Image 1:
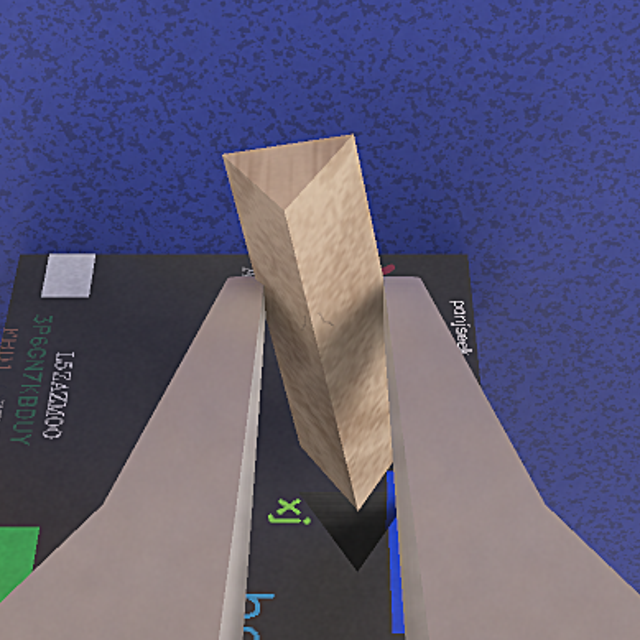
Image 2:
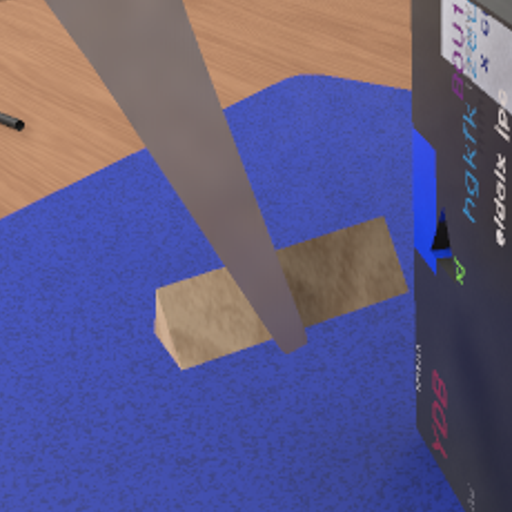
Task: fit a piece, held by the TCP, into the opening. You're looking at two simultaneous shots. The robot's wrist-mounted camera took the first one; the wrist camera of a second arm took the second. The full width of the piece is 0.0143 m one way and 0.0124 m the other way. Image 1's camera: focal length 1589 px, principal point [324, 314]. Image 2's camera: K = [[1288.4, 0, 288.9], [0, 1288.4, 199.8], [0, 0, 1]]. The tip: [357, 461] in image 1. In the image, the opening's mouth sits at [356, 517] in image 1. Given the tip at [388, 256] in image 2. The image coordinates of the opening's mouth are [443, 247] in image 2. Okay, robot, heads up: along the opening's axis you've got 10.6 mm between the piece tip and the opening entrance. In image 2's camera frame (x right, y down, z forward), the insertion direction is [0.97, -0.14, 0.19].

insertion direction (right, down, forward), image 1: [0.00, 0.73, 0.68]
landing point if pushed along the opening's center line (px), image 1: [356, 517]
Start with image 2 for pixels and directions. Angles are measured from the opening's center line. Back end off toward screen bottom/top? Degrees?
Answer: Toward screen bottom, 9°
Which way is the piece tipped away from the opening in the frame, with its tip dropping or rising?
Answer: rising
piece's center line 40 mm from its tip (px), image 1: [293, 193]
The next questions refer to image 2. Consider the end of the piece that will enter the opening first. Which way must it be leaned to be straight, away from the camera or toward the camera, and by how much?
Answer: Toward the camera, 7°
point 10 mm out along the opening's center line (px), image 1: [357, 465]
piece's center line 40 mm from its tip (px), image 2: [183, 324]
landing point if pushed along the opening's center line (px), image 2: [443, 247]
